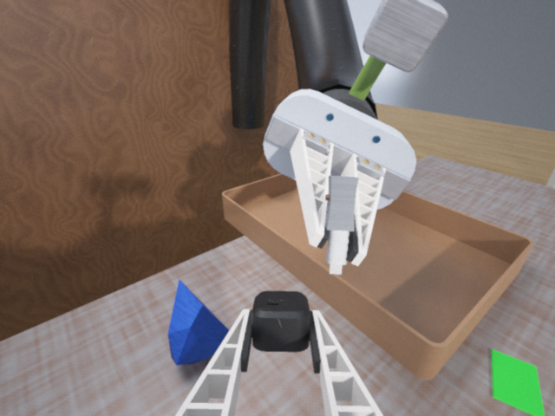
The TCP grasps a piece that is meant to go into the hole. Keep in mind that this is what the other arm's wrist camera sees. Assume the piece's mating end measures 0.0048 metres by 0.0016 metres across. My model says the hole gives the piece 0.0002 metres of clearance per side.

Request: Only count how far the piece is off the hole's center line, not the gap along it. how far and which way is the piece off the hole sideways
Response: 25 mm right
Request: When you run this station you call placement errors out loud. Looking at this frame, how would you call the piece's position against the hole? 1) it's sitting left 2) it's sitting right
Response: 2
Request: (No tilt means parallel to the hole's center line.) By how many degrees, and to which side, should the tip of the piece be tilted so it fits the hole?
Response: 3° to the right
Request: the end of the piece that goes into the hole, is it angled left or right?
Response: left
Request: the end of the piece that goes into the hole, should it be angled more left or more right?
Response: right
